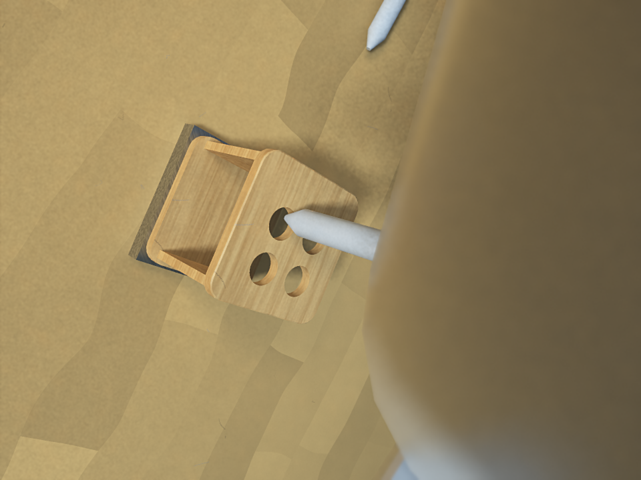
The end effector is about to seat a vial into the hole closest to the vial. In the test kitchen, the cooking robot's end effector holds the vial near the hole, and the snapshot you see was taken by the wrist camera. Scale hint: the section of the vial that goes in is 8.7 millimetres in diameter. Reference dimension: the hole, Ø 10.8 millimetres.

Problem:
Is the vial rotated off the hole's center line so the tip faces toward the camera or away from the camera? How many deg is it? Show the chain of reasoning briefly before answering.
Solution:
Tip at [286, 217]
30 mm back along its center line: [357, 239]
If it were straight, that would be at [353, 240]
The difference has a component of 3.8 px away from the camera
At about 2.45 px/mm, that's 3.8 / 2.45 = 1.6 mm
Its rear end leans asin(1.6 / 30) = 3° that way, so its tip points toward the camera
=> Toward, 3 degrees

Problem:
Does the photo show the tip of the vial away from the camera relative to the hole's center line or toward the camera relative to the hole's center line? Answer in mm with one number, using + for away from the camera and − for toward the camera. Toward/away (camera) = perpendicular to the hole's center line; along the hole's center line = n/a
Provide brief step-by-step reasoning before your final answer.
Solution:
Tip at [286, 217], hole at [282, 224]
Gap along the axis ≈ 0.2 mm
Pushed straight in, it lands at [286, 217]
Its miss has a component of 1.3 px away from the camera
Scale that way ≈ 2.45 px/mm
Offset = 1.3 / 2.45 = 0.5 mm
=> 0.5

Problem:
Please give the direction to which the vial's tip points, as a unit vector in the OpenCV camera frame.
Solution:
[-0.70, -0.23, 0.68]

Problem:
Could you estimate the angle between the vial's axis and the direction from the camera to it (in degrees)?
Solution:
43 degrees

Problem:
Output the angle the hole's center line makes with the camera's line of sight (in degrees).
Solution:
40 degrees

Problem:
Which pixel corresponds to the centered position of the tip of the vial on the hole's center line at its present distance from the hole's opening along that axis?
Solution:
[283, 224]

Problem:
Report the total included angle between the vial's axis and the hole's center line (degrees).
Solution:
3 degrees
